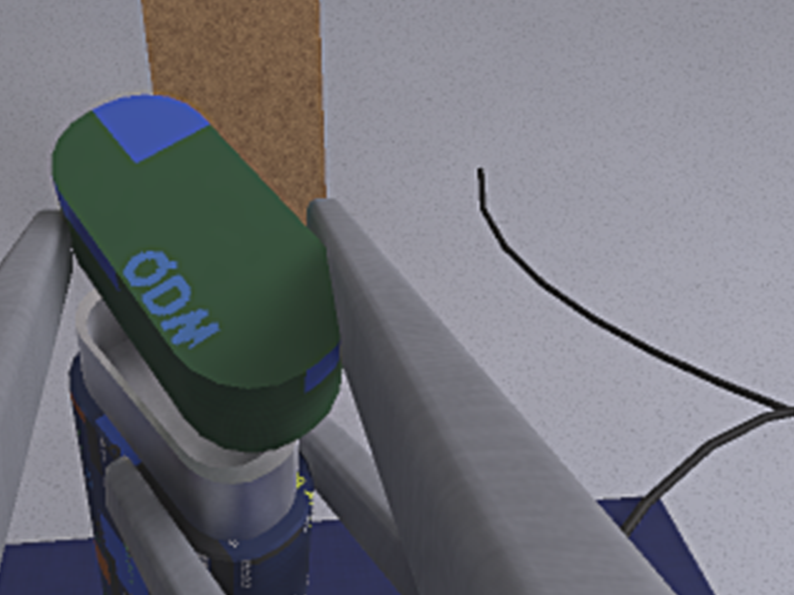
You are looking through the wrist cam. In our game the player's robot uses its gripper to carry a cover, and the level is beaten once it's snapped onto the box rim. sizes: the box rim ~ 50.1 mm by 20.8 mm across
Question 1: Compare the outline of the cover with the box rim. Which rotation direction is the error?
Clockwise
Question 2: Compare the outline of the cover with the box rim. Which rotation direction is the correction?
Counterclockwise
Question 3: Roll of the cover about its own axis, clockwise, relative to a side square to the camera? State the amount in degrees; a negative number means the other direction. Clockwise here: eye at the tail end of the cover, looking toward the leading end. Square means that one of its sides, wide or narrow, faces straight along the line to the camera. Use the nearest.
-29
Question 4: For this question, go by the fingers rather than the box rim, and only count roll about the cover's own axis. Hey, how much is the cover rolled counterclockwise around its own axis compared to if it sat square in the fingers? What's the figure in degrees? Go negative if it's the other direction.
31
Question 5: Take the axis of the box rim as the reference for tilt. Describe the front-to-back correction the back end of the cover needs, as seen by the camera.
Leaning away from the camera
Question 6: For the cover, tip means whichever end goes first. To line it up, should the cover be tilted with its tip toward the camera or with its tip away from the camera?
Tilt it 13° with its tip toward the camera.
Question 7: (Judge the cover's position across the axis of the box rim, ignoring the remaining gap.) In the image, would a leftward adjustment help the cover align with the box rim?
Yes
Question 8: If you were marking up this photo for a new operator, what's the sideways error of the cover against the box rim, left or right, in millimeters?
Right, 3.5 mm
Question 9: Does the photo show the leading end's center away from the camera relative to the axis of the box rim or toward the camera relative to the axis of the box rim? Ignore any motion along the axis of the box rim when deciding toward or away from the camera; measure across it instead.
toward
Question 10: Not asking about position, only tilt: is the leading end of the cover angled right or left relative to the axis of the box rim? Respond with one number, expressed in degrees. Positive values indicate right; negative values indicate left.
2
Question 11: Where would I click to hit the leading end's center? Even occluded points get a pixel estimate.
(196,294)
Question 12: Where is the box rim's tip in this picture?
(179,365)
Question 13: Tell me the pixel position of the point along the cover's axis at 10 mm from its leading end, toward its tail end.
(193,258)
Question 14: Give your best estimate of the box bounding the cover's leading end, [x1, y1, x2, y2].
[71, 171, 341, 453]
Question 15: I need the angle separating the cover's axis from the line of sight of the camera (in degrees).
32
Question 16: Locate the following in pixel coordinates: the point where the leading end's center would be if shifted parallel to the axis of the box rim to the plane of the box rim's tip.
(200,379)
